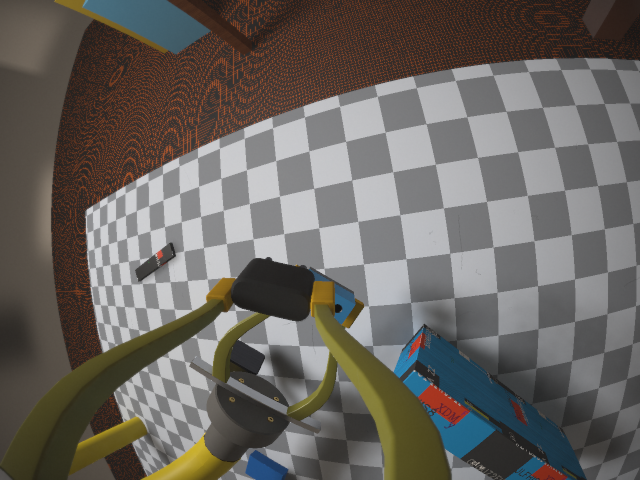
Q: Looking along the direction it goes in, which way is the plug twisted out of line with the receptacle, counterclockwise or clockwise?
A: It's twisted 18° counterclockwise out of line.

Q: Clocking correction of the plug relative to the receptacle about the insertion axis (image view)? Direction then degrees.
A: CW 18 deg

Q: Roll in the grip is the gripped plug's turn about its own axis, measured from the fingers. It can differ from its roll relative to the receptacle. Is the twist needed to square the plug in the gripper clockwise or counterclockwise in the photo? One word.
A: counterclockwise

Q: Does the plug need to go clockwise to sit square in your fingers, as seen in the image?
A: No

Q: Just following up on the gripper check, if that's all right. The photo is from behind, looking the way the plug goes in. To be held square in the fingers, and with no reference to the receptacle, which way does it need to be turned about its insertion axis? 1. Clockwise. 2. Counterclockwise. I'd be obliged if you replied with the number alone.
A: 2

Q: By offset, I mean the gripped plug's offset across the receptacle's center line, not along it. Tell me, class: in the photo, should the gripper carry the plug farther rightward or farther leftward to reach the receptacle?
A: It should carry it farther rightward.

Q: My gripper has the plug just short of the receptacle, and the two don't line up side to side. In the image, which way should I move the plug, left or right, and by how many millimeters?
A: Right, 28.0 mm

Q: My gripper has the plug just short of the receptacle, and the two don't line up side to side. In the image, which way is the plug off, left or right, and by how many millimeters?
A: Left, 28.0 mm

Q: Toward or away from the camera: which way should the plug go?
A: Away from the camera

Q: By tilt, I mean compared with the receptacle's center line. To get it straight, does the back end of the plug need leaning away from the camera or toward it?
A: Toward the camera

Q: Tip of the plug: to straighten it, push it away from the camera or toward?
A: Away

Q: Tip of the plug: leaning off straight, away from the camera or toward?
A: Toward

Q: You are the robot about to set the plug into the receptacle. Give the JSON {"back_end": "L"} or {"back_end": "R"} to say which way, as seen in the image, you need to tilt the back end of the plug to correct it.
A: {"back_end": "L"}

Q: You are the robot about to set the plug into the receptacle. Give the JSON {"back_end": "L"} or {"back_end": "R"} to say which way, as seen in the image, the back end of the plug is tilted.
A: {"back_end": "R"}

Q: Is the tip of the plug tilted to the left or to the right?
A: The tip is tilted to the left.
